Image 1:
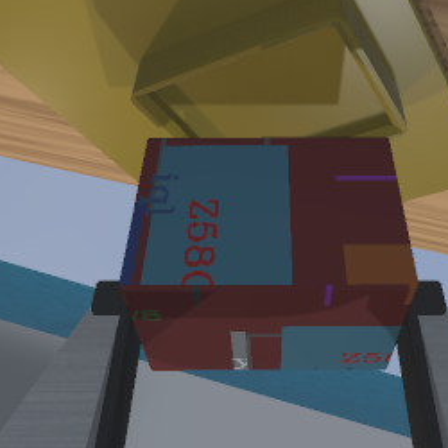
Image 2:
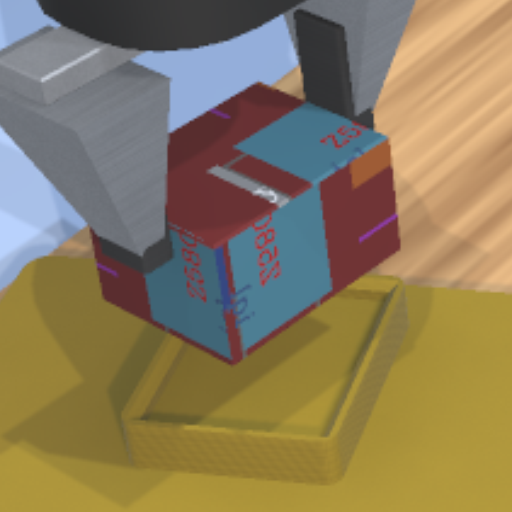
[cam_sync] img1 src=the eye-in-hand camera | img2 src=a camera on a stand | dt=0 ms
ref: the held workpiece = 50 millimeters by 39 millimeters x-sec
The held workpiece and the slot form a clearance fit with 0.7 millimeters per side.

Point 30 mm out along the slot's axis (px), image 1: (273, 225)

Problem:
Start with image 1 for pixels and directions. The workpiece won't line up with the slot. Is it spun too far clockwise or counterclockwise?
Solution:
It's spun 27° too far clockwise.
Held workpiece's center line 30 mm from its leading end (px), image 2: (237, 161)
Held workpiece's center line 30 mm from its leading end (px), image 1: (268, 330)

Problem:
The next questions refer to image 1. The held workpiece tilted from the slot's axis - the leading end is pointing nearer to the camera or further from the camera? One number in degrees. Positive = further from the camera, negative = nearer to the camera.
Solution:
0
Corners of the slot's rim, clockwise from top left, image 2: (219, 270), (388, 284), (322, 430), (137, 413)
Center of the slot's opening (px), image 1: (272, 115)
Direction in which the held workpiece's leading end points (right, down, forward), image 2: [0.00, 0.84, 0.54]
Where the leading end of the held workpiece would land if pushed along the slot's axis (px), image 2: (266, 350)
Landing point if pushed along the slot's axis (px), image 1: (268, 116)
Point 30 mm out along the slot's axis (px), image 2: (251, 237)
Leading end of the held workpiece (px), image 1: (268, 187)
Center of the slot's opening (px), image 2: (268, 346)

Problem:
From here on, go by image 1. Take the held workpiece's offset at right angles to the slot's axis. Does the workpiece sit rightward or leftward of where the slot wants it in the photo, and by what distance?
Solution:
Leftward, 1.2 mm
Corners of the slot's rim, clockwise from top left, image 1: (144, 99), (333, 29), (394, 130), (226, 180)
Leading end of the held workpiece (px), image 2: (254, 276)
